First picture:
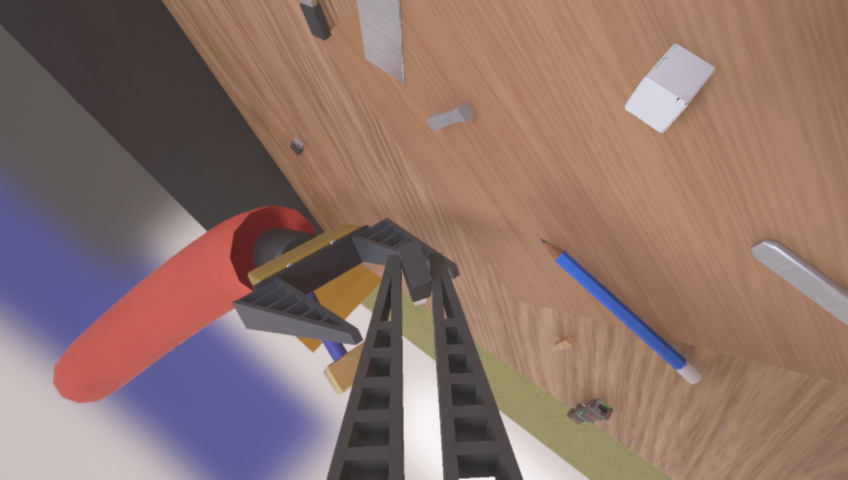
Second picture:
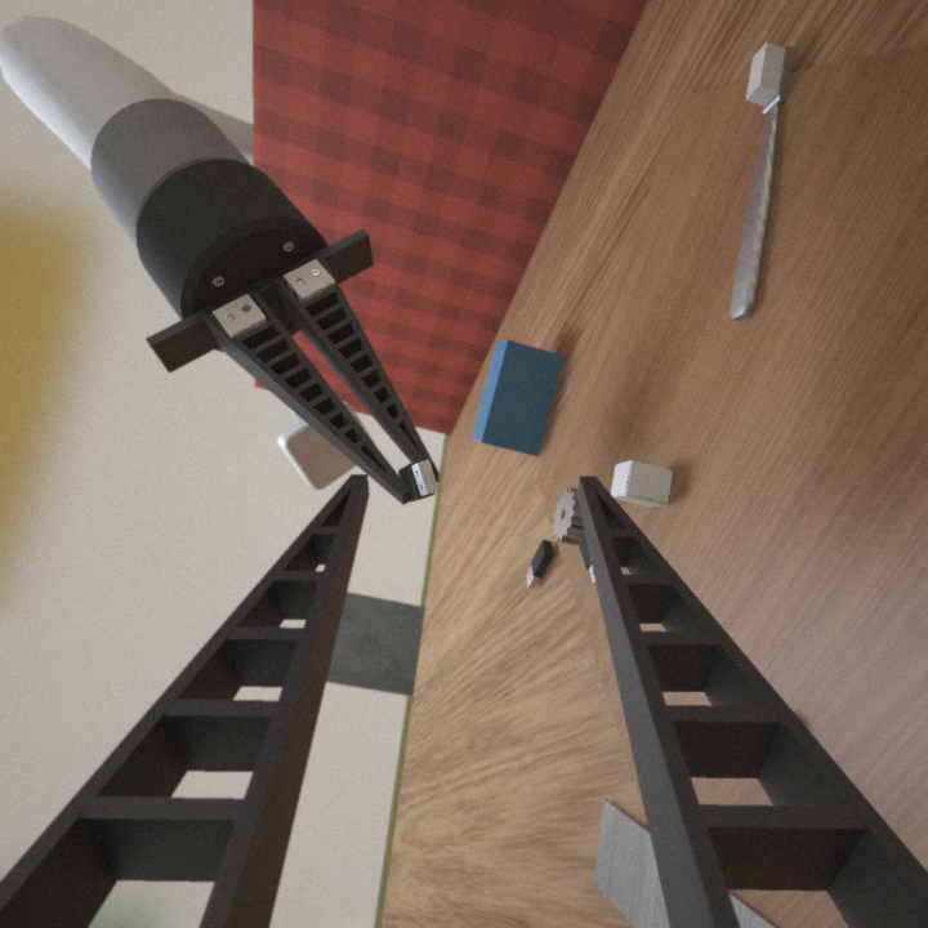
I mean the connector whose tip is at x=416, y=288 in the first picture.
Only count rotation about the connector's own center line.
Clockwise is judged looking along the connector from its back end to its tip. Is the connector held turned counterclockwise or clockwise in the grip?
Counterclockwise
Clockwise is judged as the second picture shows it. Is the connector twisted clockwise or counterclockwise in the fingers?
Clockwise
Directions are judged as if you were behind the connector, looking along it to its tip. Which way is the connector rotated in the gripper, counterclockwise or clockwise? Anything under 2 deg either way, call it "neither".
Counterclockwise
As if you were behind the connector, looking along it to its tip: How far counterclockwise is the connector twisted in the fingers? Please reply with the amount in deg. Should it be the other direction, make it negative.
15.8
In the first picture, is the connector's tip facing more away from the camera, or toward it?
Away
